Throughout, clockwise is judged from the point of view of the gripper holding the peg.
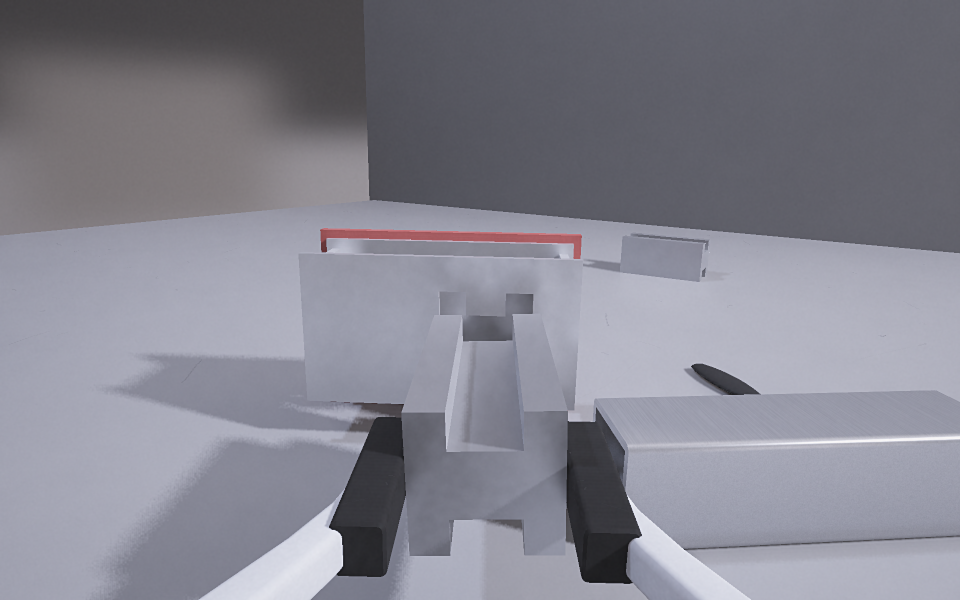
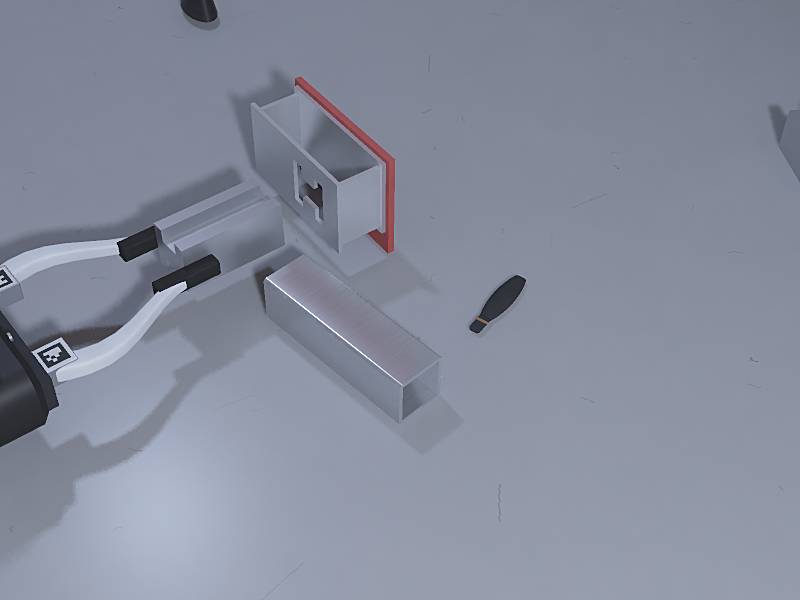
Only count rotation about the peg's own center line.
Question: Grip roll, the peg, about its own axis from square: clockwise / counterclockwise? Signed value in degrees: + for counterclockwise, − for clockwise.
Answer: 2

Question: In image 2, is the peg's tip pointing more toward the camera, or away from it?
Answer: away

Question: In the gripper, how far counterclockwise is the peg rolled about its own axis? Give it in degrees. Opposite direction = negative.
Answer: 2
